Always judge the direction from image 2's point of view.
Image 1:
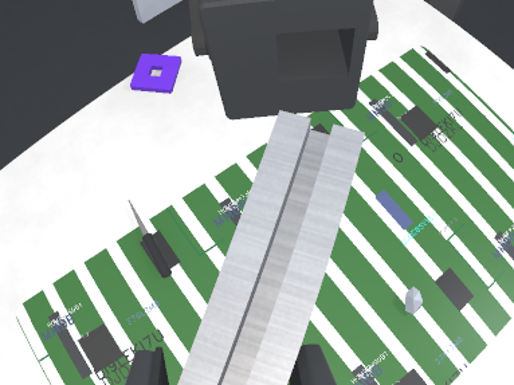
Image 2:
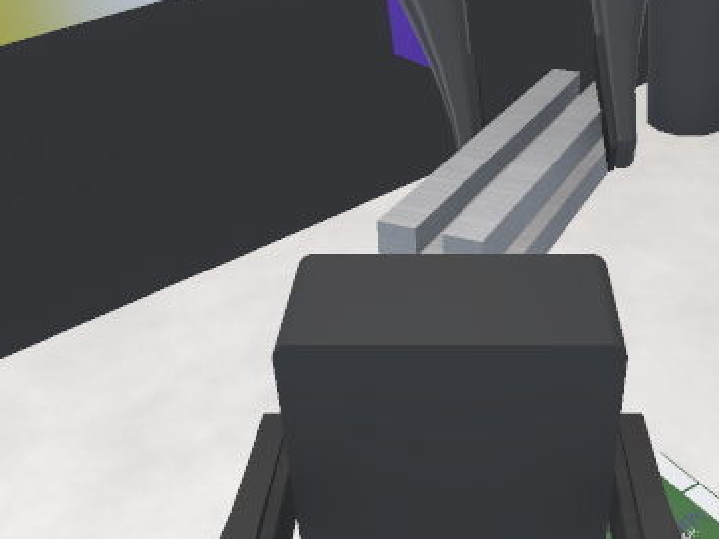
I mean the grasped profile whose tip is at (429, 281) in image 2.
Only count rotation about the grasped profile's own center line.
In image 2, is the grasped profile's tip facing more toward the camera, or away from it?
Toward
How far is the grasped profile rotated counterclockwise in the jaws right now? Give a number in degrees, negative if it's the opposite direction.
-10
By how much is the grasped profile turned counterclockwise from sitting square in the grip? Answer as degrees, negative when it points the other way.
-10
